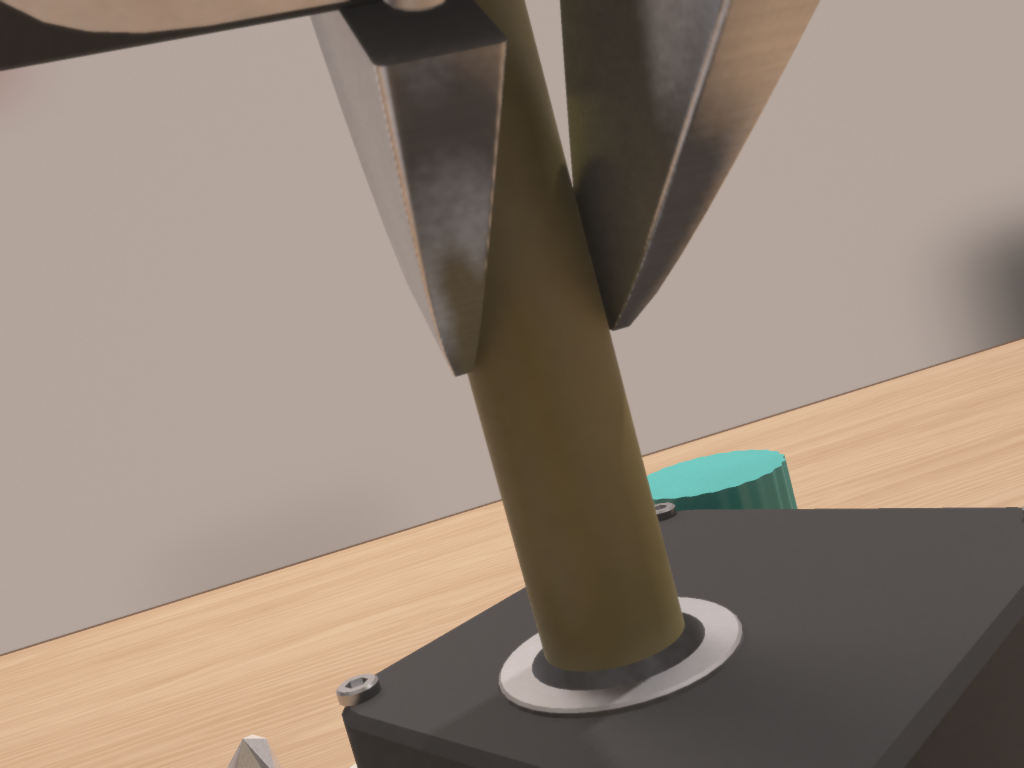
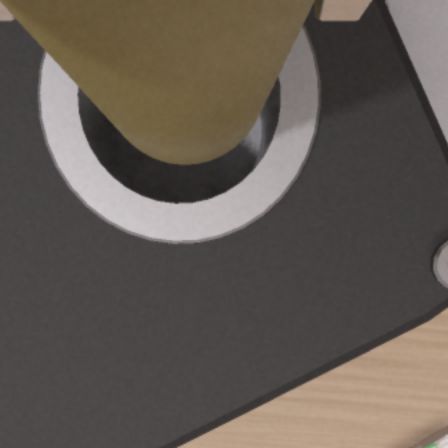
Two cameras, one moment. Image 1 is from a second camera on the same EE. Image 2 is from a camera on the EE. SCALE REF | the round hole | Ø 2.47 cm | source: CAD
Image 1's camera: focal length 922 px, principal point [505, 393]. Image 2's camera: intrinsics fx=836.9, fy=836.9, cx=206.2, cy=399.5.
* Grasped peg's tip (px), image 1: [613, 637]
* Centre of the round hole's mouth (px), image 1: [617, 646]
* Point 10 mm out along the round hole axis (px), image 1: [599, 579]
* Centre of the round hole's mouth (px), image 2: [179, 99]
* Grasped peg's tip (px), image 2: [184, 78]
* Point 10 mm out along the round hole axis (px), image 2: [176, 86]
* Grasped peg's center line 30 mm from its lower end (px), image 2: [175, 17]
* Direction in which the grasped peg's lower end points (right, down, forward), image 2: [0.00, -0.20, 0.98]
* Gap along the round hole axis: 2 mm
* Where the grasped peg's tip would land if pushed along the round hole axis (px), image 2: [185, 82]
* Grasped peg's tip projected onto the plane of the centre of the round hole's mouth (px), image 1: [618, 652]

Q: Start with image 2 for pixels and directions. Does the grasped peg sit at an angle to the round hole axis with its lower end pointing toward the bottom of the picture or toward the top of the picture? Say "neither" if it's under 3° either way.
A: neither

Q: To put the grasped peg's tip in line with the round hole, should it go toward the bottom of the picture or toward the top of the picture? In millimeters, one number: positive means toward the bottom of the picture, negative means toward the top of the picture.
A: +2

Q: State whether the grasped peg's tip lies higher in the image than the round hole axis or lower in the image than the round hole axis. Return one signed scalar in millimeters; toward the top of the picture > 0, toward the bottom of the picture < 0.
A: +2
